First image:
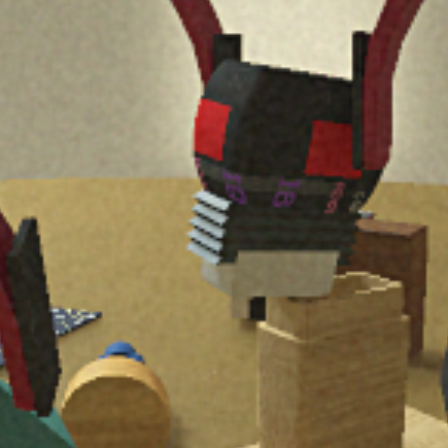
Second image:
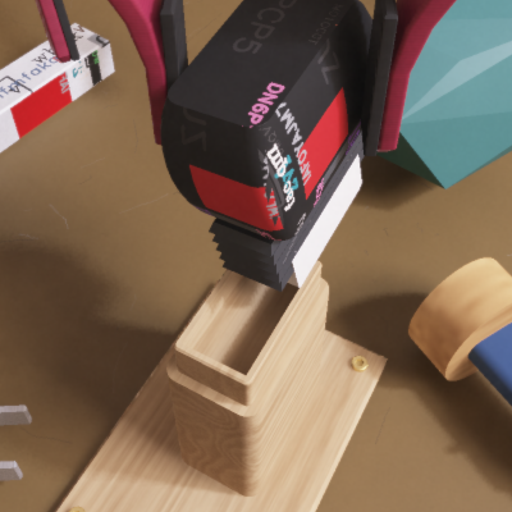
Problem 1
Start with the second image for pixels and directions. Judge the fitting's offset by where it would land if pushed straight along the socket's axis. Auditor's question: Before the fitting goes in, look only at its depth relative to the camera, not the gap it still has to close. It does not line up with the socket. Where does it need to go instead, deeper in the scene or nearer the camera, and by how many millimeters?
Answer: Nearer the camera, 16.9 mm
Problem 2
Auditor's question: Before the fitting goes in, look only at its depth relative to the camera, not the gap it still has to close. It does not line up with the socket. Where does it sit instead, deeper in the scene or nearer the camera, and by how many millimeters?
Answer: Deeper in the scene, 16.9 mm
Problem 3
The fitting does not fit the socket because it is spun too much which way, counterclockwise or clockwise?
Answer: clockwise
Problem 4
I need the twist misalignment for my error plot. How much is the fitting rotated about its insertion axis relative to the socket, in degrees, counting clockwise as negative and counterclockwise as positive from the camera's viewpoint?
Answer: -2°
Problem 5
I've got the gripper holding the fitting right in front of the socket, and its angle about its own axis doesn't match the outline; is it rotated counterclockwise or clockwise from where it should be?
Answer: It's rotated 2° clockwise from where it should be.
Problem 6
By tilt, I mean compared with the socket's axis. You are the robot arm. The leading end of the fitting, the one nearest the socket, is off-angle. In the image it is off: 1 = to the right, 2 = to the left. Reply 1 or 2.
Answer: 1
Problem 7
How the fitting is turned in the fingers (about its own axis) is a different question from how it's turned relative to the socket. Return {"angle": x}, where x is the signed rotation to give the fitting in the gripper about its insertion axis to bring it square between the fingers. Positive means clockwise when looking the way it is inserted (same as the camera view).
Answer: {"angle": -29}
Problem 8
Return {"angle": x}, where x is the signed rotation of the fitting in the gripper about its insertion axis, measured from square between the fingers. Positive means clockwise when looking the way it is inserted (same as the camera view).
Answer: {"angle": 29}
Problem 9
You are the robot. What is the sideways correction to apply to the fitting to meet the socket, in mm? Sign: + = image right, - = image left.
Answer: -9.9 mm
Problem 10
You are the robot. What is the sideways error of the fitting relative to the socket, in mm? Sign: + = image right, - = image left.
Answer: +9.9 mm
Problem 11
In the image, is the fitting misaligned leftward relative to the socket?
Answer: No
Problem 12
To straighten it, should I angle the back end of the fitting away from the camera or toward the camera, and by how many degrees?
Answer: Away from the camera, 4 degrees
